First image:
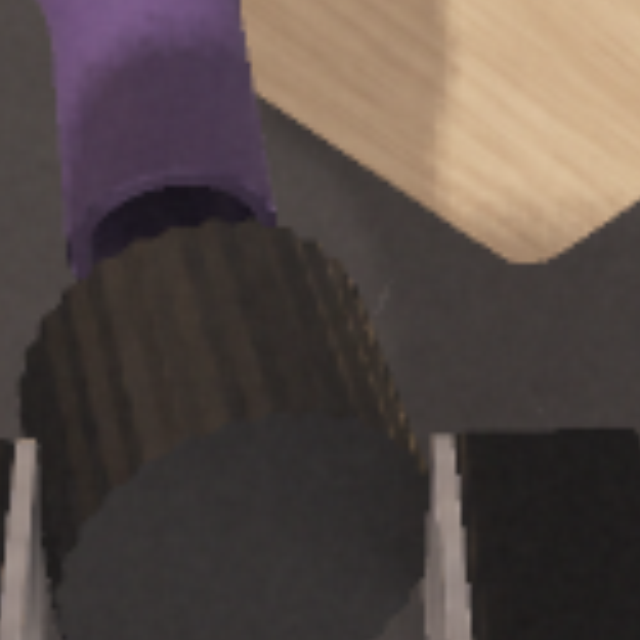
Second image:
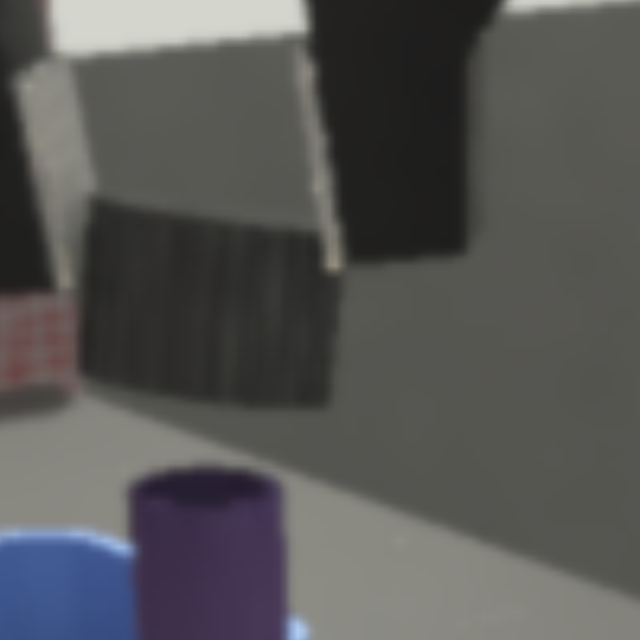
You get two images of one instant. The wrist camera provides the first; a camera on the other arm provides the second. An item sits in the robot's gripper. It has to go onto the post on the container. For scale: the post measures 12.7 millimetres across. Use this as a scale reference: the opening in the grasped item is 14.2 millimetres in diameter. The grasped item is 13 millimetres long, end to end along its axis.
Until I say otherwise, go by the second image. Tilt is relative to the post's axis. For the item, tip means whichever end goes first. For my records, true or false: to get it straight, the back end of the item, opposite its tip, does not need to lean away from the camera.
True

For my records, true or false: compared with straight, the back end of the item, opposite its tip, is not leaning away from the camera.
False

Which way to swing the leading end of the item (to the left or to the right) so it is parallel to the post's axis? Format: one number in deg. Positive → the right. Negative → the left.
+8

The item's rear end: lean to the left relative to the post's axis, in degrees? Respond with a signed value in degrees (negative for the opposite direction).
-8

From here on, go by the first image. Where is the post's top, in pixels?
(173, 244)

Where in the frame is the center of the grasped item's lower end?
(194, 363)

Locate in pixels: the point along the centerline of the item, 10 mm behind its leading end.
(235, 510)

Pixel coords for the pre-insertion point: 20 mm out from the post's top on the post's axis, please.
(213, 573)

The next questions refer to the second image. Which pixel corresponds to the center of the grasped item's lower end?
(204, 387)

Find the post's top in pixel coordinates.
(205, 486)

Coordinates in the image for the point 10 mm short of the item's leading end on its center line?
(214, 256)

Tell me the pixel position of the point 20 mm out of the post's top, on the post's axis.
(190, 231)

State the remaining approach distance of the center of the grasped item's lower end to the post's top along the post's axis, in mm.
8 mm

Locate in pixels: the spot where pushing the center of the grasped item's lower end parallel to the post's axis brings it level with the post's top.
(209, 486)

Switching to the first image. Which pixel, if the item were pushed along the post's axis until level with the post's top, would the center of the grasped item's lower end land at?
(179, 243)
